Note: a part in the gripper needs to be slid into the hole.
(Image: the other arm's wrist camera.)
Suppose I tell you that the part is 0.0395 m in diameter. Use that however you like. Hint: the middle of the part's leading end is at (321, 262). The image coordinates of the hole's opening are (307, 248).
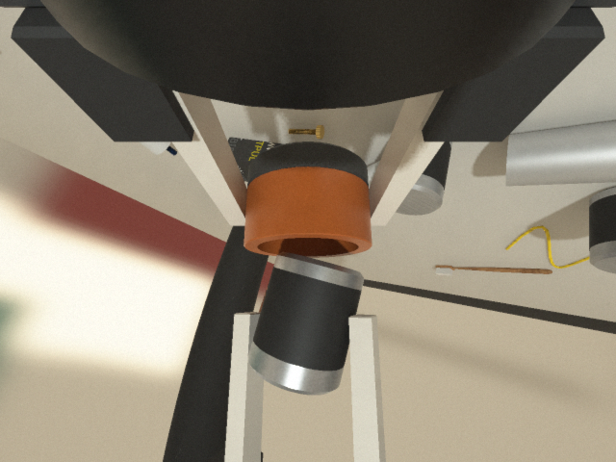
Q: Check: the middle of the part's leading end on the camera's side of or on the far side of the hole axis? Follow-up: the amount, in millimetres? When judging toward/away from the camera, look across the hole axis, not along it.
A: Hard to tell from this view: probably between 1.0 mm to the far side and 12.0 mm to the far side. I'd look again from closer, or from another side.
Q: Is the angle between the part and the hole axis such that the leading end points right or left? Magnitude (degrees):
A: right, 15 deg
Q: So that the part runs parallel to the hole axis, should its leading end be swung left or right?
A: left
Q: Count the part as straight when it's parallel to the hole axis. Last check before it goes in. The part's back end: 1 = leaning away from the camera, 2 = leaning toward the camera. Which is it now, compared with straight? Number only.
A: 1
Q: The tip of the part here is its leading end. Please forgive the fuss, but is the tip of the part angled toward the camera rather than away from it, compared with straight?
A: Yes
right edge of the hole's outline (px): (358, 248)
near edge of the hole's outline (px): (306, 237)
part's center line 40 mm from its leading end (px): (297, 354)
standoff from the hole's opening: 5.0 mm
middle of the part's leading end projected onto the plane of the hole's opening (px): (320, 251)
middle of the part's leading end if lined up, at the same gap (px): (307, 260)
